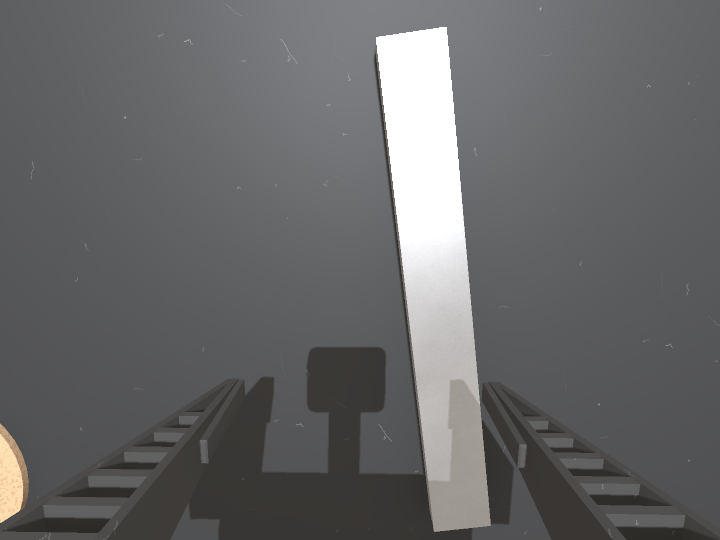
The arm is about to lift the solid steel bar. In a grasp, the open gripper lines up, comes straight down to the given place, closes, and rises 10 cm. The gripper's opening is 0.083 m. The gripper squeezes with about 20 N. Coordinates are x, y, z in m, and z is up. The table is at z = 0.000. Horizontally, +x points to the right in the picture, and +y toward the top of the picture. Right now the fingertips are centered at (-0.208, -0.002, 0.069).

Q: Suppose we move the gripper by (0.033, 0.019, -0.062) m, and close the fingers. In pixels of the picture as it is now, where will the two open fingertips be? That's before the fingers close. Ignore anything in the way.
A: (346, 292) and (520, 294)

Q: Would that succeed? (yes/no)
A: yes

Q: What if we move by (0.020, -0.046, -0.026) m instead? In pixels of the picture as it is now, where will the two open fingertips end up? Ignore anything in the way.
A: (312, 461) and (507, 464)

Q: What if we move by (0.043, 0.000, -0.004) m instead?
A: (367, 383) and (599, 386)

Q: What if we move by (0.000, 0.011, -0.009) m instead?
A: (250, 348) and (477, 351)

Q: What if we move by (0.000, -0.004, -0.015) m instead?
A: (255, 379) and (471, 382)

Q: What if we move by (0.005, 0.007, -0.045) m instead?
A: (281, 328) and (467, 330)

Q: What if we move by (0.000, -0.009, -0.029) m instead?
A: (264, 376) and (462, 379)
